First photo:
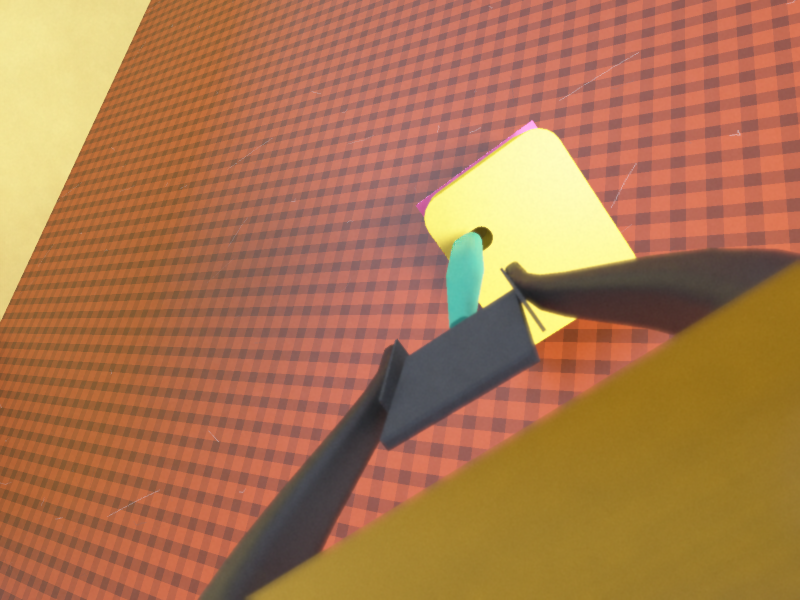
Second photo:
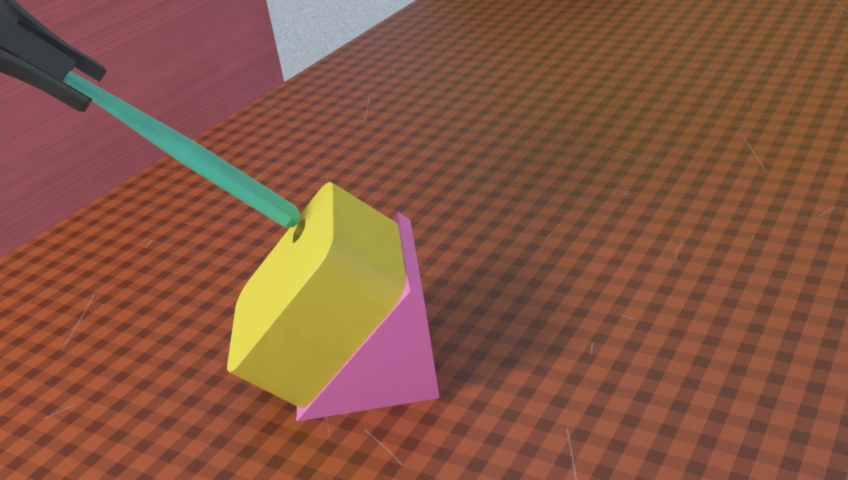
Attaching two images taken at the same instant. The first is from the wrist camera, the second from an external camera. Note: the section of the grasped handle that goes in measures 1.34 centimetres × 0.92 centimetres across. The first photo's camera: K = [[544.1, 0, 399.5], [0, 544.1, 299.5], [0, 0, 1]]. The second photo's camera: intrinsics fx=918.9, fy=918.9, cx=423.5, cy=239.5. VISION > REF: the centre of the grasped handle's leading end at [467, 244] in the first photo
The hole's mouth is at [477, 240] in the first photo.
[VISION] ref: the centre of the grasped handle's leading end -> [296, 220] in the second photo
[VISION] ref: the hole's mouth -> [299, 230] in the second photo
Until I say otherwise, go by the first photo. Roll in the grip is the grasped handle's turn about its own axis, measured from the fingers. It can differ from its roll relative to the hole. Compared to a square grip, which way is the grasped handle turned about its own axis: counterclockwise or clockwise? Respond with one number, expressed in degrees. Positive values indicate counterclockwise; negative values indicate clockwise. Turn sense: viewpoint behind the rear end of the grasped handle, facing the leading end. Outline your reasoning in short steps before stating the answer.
Across its leading end, its midline runs from [459, 249] to [474, 238]
Square in the fingers, that would run from [459, 249] to [474, 238]
So it's rolled about 0°
=> 0
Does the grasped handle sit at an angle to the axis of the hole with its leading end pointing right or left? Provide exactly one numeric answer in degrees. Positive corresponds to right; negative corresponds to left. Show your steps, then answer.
Leading end at [467, 244]
50 mm back along its center line: [465, 268]
If it were straight, that would be at [472, 264]
The difference has a component of 6.6 px left
At about 2.91 px/mm, that's 6.6 / 2.91 = 2.3 mm
Its rear end leans asin(2.3 / 50) = 3° that way, so its leading end points right
=> 3
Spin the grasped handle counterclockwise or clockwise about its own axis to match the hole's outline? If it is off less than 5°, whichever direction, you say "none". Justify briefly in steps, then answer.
Across its leading end, its midline runs from [459, 249] to [474, 238]
Matched to the hole, that would run from [459, 249] to [474, 238]
So it's rolled about 0°
=> none
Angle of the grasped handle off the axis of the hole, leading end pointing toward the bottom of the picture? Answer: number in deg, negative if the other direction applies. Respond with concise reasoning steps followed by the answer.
Leading end at [467, 244]
50 mm back along its center line: [465, 268]
If it were straight, that would be at [472, 264]
The difference has a component of 4.3 px toward the bottom of the picture
At about 2.85 px/mm, that's 4.3 / 2.85 = 1.5 mm
Its rear end leans asin(1.5 / 50) = 2° that way, so its leading end points toward the top of the picture
=> -2
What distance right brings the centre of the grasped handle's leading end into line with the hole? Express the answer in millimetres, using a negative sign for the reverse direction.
4.4
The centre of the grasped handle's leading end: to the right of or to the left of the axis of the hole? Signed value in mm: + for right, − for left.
-4.4
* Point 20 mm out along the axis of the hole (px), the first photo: [479, 247]
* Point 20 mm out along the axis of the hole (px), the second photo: [261, 208]
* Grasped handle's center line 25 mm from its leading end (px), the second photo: [250, 191]
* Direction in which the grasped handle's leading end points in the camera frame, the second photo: [0.79, 0.52, 0.33]
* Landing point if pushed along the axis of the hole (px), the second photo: [301, 223]
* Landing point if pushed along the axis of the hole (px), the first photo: [466, 243]
